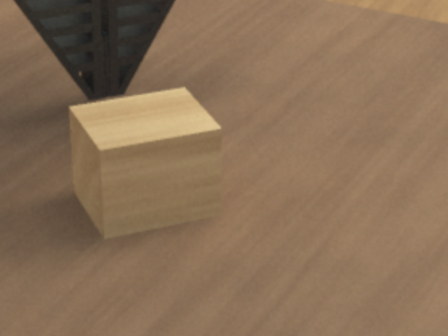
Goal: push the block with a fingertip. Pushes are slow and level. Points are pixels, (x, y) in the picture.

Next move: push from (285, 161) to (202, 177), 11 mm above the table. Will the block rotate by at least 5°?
Yes.
